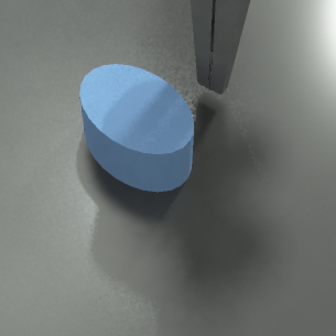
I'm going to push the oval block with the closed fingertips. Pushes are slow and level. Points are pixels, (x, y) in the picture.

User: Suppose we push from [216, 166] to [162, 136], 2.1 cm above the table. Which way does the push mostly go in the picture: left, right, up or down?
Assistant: left

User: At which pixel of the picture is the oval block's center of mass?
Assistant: [136, 126]

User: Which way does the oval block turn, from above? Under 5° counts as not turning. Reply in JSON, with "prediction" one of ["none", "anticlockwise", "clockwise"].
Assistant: {"prediction": "none"}
